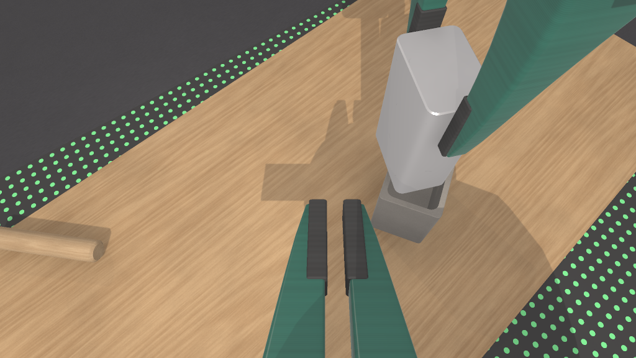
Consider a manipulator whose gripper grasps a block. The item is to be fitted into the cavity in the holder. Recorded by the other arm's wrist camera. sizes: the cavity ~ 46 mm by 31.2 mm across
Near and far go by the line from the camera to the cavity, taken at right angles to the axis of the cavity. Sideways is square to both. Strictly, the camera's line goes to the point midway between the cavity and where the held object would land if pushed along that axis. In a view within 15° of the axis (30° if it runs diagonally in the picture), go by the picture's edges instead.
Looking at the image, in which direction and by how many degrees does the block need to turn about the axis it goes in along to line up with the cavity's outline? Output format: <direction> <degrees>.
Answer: clockwise 34.3

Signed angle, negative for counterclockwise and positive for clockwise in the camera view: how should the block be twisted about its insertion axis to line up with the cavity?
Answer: 34.3°

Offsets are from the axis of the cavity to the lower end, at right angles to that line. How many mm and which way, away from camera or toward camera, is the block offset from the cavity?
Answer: 2 mm away from the camera.

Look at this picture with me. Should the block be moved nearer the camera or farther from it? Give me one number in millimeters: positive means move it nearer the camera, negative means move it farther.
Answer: +2 mm

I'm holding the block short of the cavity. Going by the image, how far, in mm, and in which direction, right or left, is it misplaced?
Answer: 10 mm, left
